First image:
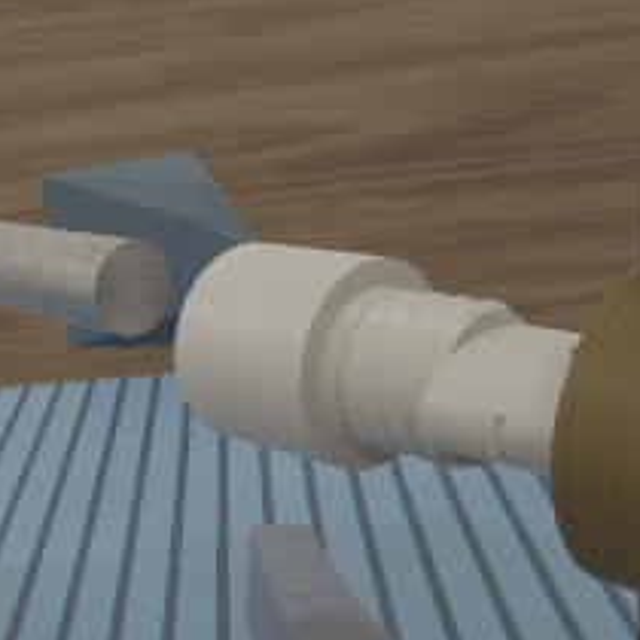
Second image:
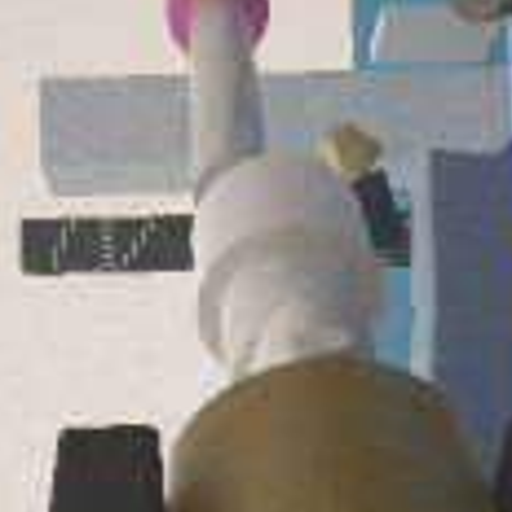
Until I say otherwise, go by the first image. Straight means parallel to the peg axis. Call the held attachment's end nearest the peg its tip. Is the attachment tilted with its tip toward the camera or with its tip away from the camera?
It's tilted 2° with its tip toward the camera.
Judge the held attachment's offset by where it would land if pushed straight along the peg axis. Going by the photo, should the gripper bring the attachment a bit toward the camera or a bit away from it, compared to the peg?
A bit toward the camera, 4 mm.
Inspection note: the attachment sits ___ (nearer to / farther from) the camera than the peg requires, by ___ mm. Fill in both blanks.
Farther from, 4 mm
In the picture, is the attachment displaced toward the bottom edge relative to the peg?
Yes
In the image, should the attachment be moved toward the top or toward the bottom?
Top
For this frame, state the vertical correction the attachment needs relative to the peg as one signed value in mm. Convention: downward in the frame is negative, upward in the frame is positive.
+3 mm
